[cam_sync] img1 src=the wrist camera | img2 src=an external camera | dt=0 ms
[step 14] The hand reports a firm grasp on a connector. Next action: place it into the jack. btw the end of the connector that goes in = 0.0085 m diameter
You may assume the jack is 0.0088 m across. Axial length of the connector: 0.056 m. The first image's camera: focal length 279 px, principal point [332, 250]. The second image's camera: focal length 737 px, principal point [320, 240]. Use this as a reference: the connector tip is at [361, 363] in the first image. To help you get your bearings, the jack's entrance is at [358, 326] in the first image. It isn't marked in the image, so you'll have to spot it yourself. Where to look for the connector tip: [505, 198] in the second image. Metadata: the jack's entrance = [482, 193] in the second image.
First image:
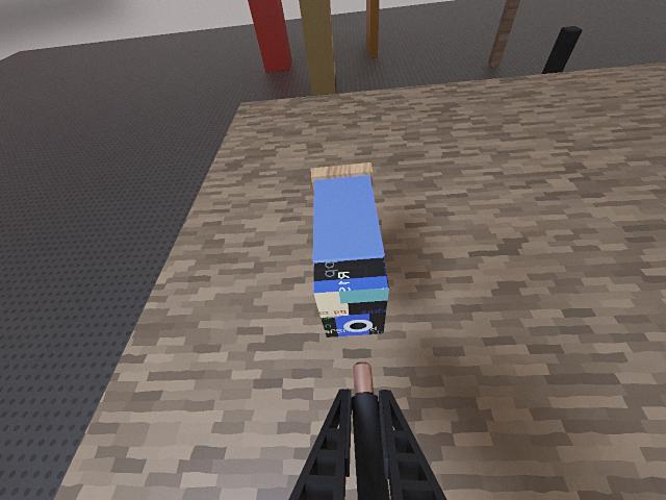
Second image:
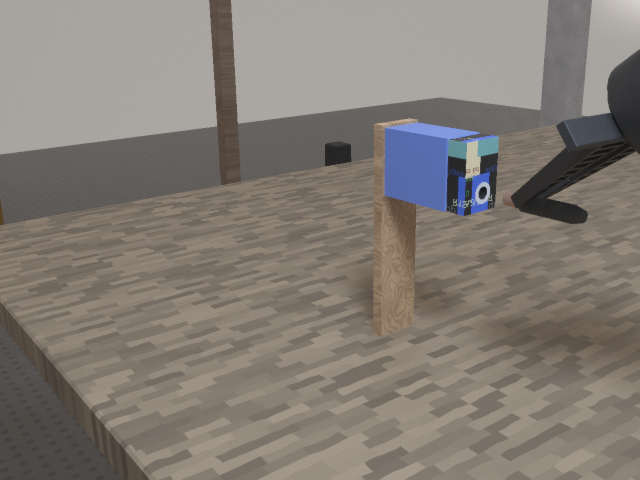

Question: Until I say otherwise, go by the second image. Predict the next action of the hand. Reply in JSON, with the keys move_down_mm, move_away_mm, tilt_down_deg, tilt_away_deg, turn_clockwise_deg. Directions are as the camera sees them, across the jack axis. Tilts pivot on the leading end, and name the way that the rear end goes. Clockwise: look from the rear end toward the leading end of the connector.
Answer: {"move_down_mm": 0.0, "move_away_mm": 0.0, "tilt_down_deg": 0, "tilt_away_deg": 0, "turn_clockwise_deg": 0}
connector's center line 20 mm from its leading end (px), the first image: [366, 413]
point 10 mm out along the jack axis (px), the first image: [359, 345]
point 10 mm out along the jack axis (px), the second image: [495, 195]
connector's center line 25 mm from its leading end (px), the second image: [539, 206]
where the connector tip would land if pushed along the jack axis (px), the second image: [482, 193]
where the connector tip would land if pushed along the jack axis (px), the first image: [358, 326]
